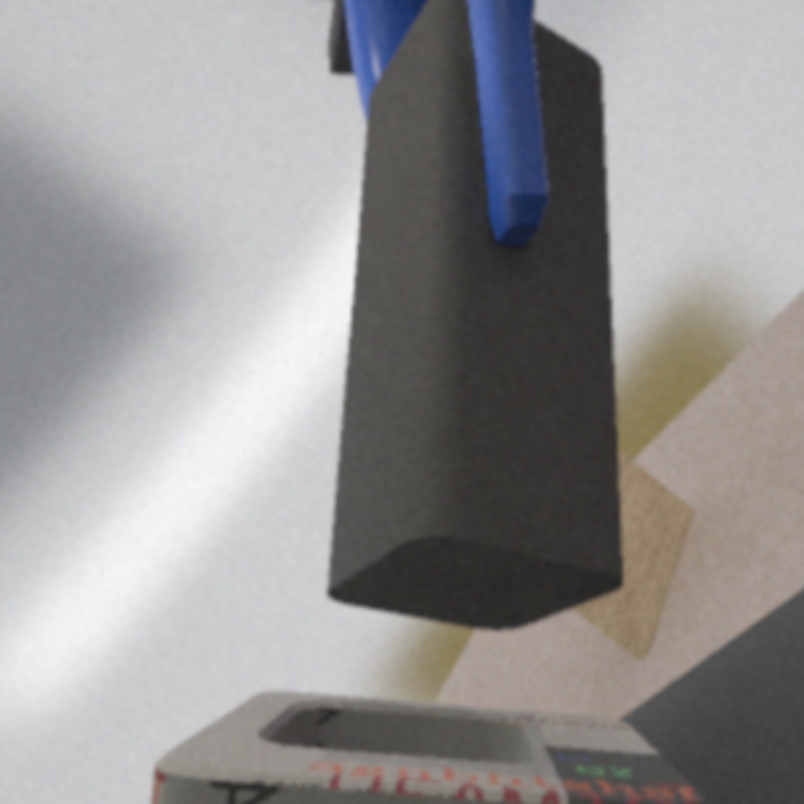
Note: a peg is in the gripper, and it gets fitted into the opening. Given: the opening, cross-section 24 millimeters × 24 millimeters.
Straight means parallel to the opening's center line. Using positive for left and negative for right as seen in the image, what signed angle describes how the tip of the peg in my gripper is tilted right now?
-3°

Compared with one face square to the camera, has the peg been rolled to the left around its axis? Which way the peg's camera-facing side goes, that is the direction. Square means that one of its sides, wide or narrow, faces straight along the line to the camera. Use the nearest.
No

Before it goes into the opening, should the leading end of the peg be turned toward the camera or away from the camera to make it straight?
away

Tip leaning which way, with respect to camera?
Toward the camera.

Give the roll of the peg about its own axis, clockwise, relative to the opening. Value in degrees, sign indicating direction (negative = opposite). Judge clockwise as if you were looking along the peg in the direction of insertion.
-30

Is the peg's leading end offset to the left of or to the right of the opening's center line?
Right

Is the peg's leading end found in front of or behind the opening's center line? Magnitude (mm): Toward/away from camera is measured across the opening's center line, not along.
Behind, 1.2 mm

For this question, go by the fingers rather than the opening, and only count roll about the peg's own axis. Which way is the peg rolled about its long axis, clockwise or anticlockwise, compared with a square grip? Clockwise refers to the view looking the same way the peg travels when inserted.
Anticlockwise
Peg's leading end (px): [472, 590]
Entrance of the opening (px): [408, 727]
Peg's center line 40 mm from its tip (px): [479, 262]
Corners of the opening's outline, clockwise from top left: [256, 742], [305, 698], [521, 716], [541, 764]
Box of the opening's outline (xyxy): [256, 698, 541, 764]
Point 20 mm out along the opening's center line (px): [427, 523]
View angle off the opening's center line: 79 degrees
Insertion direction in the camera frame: [-0.09, 1.00, -0.03]
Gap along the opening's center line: 13.7 mm
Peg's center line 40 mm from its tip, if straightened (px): [508, 195]
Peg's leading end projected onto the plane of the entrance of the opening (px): [459, 729]
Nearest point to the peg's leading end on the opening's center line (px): [421, 586]
